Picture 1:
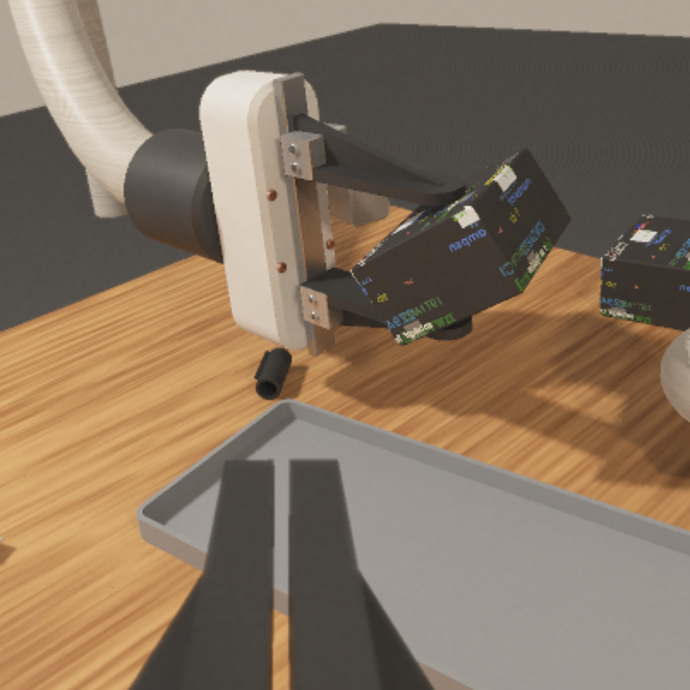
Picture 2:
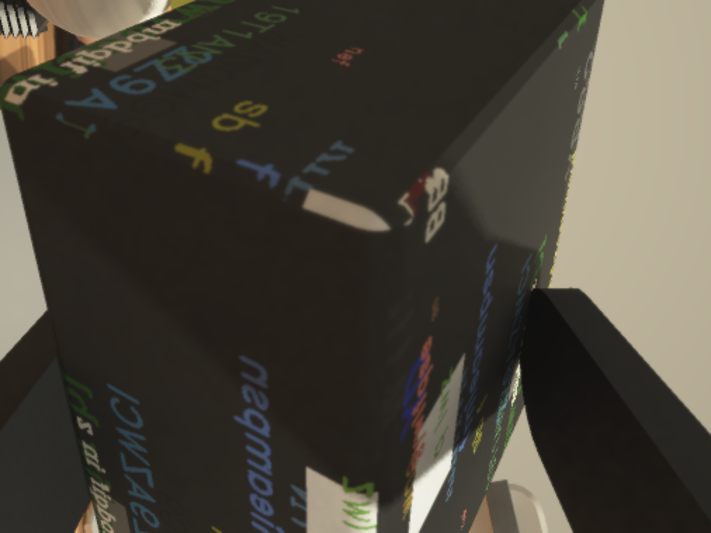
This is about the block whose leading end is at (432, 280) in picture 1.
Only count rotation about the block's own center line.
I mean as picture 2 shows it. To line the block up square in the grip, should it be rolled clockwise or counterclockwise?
Counterclockwise

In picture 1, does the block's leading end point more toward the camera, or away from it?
Toward

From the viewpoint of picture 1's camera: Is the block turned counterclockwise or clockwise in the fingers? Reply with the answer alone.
Counterclockwise
